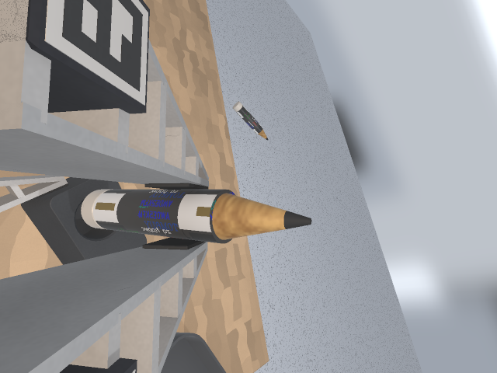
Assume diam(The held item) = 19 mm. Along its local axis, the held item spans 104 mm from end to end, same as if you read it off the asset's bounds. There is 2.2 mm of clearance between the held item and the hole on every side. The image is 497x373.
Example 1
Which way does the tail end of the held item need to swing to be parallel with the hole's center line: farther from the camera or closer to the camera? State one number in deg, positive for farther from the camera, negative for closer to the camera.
+1

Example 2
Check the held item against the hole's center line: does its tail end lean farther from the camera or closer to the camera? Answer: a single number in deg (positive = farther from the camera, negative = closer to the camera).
-1

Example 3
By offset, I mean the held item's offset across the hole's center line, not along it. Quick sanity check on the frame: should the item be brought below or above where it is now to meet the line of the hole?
Below

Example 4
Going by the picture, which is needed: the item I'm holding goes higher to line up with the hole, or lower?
lower

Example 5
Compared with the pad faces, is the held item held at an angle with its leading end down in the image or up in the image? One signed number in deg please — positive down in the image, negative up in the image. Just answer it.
-1

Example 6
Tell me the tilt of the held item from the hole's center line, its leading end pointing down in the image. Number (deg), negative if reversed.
-1

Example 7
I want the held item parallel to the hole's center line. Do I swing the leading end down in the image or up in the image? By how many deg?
Down, 1°

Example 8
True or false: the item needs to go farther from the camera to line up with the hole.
True

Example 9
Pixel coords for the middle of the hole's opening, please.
[100, 216]

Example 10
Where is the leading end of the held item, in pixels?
[101, 208]

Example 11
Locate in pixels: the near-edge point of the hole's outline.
[76, 215]

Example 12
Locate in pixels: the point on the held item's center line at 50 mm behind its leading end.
[176, 213]

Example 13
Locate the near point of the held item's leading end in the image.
[82, 207]

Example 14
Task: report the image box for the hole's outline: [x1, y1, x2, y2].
[76, 194, 121, 239]

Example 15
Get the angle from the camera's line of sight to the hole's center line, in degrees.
32°

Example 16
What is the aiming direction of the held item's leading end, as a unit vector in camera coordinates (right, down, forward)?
[-0.89, 0.01, 0.45]

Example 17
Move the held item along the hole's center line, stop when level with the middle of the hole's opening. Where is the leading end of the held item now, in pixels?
[91, 208]

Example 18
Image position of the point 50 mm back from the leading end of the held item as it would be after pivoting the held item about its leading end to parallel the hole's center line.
[178, 210]
